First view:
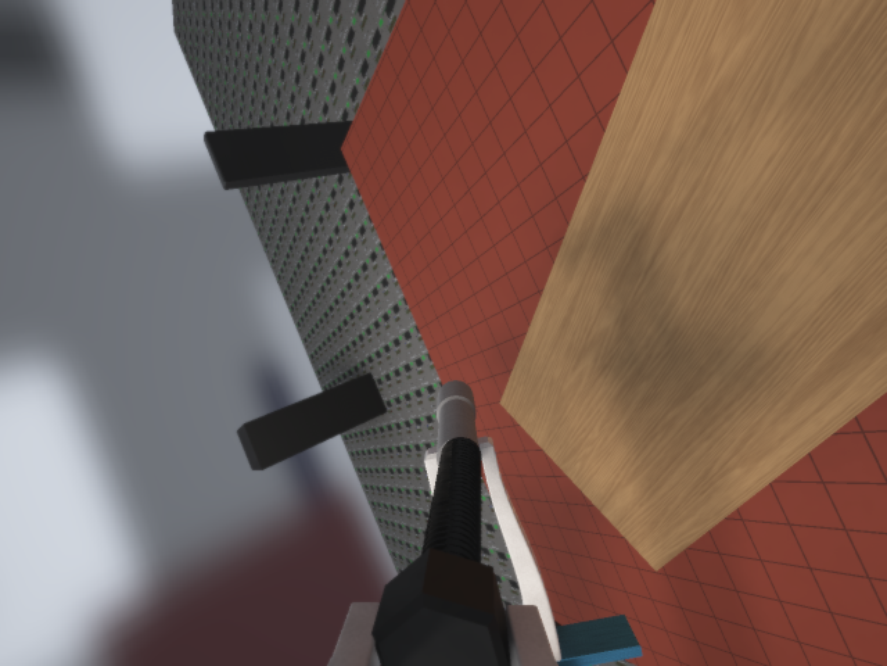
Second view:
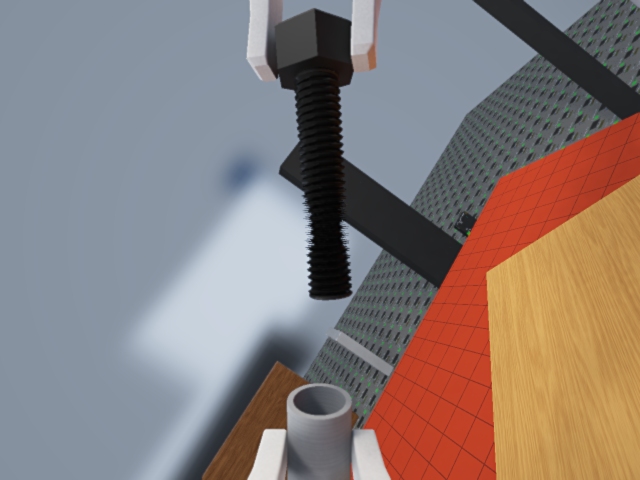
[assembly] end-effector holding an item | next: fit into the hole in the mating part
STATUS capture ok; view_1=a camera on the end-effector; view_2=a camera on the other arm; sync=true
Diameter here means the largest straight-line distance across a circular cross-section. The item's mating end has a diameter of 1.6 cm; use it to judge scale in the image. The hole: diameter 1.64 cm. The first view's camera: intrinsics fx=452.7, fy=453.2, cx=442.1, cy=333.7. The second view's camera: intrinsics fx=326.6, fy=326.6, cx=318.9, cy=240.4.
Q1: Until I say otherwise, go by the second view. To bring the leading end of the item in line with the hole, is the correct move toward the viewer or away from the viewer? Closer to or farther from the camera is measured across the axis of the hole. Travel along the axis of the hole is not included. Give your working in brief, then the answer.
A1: The second view: tip at (330, 295), hole at (319, 399)
The first view: tip at (461, 455), hole at (458, 459)
Let g be the gap along the axis, d the offset away from the second view's camera, and s the offset to the right in the second view
s ≈ 3.6 mm
In the second view it looks 33.0 mm out along the axis: 0.87 g + 0.5 d - 0.01 s = 33.0
In the first view it looks -1.4 mm out along the axis: 0.45 g - 0.88 d - 0.14 s = -1.4
Solving: g = 28.9 mm, d = 15.8 mm
Final answer: toward
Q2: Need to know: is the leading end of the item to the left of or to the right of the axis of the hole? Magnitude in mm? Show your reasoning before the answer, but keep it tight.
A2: Tip at (330, 295), hole at (319, 399)
Gap along the axis ≈ 29.1 mm
Pushed straight in, it lands at (330, 375)
Its miss has a component of 10.7 px to the right
Scale that way ≈ 2.99 px/mm
Offset = 10.7 / 2.99 = 3.6 mm
Final answer: 3.6 mm right
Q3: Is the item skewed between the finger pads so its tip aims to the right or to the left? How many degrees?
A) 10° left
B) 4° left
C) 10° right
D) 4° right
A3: D
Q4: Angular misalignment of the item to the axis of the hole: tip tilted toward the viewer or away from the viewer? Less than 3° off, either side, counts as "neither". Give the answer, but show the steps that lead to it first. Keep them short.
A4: If it were straight, the item would be seen about 76° from end-on
It's seen about 78° from end-on
Its tail end leans 78 - 76 = 2° away from the viewer, so its tip points toward the viewer
Final answer: neither
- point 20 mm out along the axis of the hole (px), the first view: (459, 481)
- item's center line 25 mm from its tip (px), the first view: (457, 488)
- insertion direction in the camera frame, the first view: [0.01, -0.19, 0.98]
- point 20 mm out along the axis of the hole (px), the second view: (319, 336)
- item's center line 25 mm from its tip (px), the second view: (326, 224)
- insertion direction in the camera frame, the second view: [0.00, 1.00, 0.07]
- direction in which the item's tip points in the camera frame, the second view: [0.07, 1.00, 0.05]
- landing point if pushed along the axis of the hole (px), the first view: (459, 425)
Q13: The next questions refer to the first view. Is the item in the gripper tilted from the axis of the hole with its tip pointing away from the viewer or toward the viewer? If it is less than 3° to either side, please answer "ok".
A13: ok
